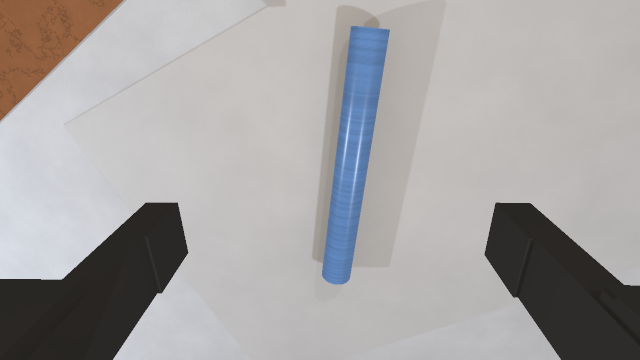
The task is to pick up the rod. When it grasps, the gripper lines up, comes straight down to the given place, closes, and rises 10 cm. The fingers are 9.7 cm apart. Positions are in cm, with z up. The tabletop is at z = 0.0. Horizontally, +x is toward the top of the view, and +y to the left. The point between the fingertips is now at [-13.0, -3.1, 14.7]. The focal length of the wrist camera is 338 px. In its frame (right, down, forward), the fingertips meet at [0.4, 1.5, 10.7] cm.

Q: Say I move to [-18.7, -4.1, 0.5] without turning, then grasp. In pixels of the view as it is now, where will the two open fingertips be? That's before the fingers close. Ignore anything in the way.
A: [282, 193] and [408, 193]

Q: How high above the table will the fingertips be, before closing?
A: 0.5 cm

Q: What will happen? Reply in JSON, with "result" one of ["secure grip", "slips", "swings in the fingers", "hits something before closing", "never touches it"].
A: {"result": "secure grip"}

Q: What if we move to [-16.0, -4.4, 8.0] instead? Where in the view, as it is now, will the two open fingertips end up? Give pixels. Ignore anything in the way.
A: [266, 210] and [448, 210]

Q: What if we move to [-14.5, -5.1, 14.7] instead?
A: [247, 268] and [539, 270]

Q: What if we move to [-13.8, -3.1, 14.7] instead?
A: [187, 248] and [484, 250]
